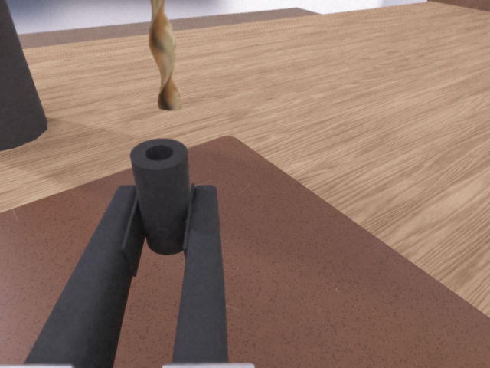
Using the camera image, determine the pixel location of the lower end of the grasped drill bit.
[170, 108]
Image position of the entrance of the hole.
[159, 152]
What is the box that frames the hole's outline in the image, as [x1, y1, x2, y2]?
[144, 145, 173, 160]
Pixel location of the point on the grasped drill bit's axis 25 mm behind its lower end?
[159, 17]
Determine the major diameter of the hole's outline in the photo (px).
29 px
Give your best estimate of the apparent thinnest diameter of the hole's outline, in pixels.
15 px
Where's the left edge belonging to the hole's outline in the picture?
[144, 154]
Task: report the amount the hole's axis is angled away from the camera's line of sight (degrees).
57°
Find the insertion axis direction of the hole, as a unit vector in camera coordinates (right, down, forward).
[-0.04, 0.79, 0.61]
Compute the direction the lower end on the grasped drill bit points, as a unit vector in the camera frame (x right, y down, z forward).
[-0.03, 0.74, 0.67]
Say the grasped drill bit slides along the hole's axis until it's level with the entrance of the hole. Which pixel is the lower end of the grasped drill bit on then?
[172, 129]
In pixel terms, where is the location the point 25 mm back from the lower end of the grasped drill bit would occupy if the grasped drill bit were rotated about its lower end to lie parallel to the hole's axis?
[161, 15]
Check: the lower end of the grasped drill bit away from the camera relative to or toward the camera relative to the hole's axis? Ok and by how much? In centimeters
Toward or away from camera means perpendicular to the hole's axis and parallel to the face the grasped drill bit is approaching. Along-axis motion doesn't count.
Away, 1.27 cm
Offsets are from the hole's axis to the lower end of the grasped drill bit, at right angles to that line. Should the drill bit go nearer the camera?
Yes
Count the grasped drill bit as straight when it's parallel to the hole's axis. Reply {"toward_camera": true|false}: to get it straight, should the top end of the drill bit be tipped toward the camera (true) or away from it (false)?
{"toward_camera": false}
